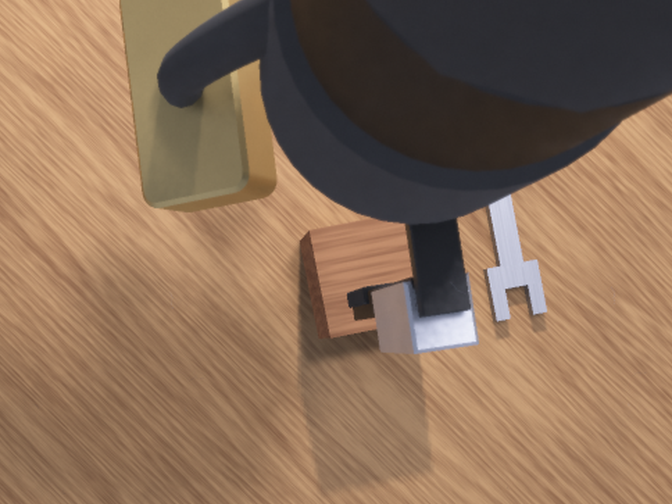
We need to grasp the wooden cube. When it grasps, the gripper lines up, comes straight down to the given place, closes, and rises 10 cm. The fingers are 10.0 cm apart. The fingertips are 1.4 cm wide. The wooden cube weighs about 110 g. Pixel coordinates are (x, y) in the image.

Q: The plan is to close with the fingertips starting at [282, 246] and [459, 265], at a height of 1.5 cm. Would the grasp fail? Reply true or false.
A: false
